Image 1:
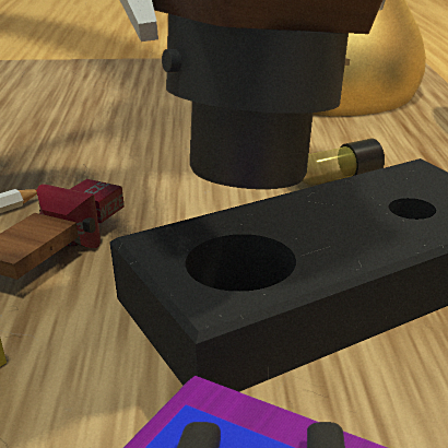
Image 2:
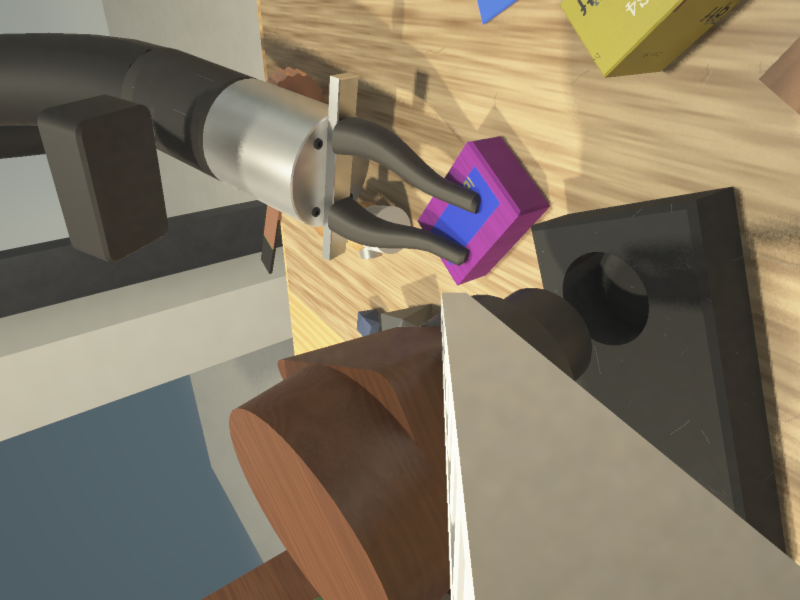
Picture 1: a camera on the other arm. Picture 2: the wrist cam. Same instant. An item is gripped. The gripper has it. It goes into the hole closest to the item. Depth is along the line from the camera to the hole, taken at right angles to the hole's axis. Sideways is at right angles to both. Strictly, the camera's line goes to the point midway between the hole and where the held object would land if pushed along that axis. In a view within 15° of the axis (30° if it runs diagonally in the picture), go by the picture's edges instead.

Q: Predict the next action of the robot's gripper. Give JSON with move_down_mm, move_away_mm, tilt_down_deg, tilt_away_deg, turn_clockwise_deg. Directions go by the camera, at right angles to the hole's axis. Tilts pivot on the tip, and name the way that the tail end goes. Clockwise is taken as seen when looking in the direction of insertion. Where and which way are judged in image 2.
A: {"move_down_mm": -1.9, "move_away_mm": -1.7, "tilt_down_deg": -9, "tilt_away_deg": 1, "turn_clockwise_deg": 0}
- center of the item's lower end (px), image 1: (248, 172)
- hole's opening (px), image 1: (241, 260)
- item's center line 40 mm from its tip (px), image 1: (259, 18)
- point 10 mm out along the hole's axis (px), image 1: (240, 230)
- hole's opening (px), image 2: (602, 299)
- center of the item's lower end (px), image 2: (546, 333)
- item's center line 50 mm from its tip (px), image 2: (434, 422)
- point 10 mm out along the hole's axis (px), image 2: (583, 308)
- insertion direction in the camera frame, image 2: [0.80, -0.29, 0.52]
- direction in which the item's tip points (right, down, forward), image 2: [0.72, -0.42, 0.55]
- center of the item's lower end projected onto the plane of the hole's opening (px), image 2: (601, 306)
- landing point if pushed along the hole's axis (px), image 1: (249, 260)
